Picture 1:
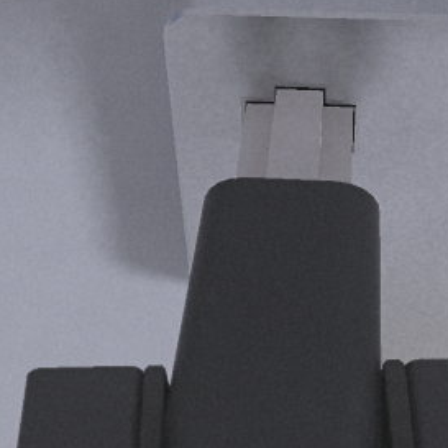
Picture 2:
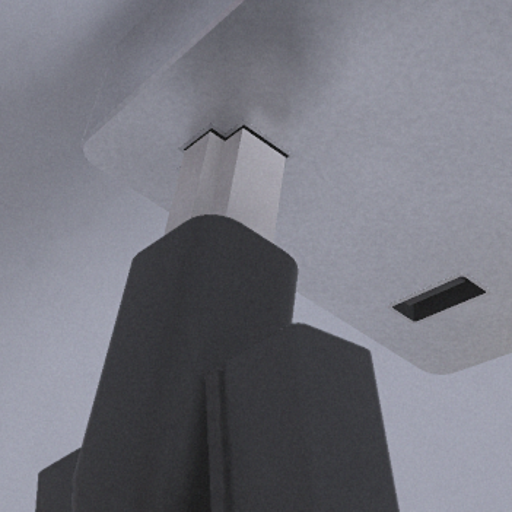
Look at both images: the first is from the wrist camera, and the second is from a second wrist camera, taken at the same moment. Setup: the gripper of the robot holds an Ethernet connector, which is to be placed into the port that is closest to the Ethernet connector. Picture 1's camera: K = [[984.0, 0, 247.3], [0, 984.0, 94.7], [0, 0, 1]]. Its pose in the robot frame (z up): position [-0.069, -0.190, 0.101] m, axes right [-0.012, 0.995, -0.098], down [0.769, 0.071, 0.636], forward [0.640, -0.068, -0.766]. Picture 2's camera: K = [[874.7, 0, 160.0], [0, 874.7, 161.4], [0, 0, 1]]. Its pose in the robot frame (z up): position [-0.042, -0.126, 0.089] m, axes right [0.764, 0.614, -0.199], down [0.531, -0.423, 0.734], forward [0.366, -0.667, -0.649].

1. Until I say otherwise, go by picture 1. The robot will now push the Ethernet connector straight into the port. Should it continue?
Yes. It's lined up and straight, so push it straight in.
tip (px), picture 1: (300, 126)
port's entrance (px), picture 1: (300, 126)
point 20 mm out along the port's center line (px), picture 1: (288, 264)
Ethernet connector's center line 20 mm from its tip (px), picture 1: (288, 264)
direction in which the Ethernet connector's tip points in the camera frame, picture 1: [0.10, -0.64, 0.77]
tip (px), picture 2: (233, 163)
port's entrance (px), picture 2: (234, 163)
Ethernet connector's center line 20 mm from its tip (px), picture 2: (205, 302)
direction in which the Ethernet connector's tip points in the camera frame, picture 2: [0.20, -0.73, 0.65]
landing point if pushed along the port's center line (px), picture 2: (233, 162)
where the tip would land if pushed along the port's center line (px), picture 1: (300, 125)
